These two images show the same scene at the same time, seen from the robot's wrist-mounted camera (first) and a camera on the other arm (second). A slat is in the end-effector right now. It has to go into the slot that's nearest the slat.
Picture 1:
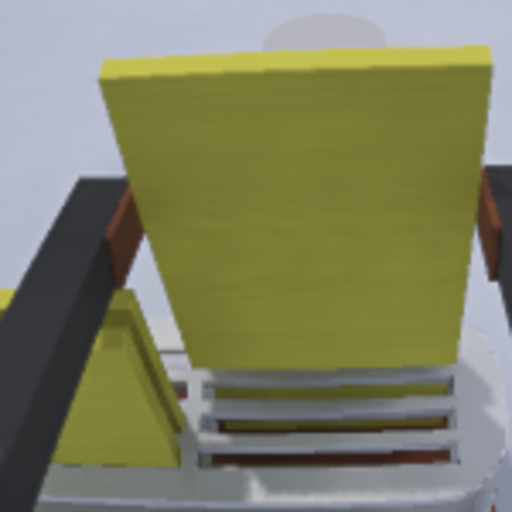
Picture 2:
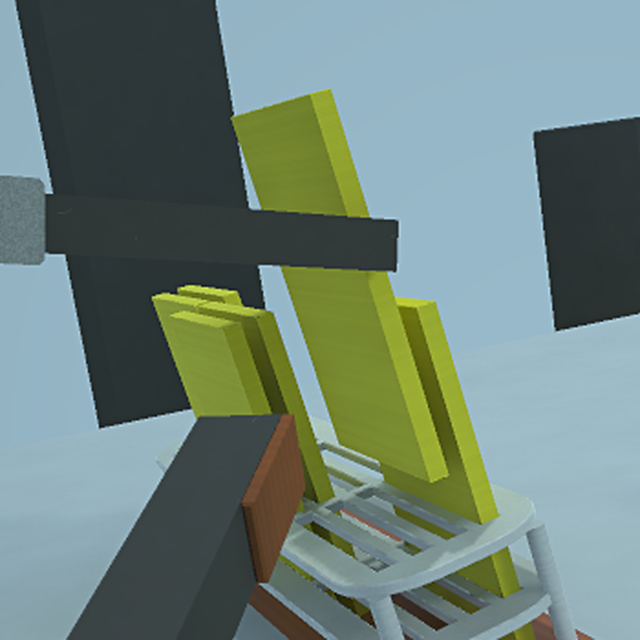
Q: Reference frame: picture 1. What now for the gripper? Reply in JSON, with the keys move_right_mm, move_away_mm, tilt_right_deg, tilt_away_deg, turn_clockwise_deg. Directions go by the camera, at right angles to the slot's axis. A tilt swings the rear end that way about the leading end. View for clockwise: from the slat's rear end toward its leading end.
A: {"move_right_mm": 0.0, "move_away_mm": -0.1, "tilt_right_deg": 0, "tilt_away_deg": 0, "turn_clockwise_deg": 0}
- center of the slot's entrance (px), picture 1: [326, 389]
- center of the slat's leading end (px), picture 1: [323, 360]
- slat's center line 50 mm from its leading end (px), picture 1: [308, 222]
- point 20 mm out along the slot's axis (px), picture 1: [322, 347]
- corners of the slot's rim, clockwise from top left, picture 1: [203, 381], [451, 376], [453, 395], [201, 399]
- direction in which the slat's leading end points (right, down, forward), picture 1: [0.03, 0.66, 0.75]
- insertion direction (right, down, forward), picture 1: [0.03, 0.66, 0.75]
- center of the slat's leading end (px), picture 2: [389, 459]
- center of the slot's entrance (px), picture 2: [406, 510]
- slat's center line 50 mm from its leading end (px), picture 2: [328, 267]
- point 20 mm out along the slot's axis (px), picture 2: [382, 437]
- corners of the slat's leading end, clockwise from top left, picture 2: [339, 445], [355, 439], [449, 475], [430, 483]
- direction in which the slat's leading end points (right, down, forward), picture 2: [0.25, 0.92, 0.30]
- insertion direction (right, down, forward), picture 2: [0.25, 0.92, 0.30]
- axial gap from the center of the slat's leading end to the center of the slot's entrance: 14.1 mm
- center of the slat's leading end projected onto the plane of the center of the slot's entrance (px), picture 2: [406, 510]
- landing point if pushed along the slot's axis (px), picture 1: [326, 389]
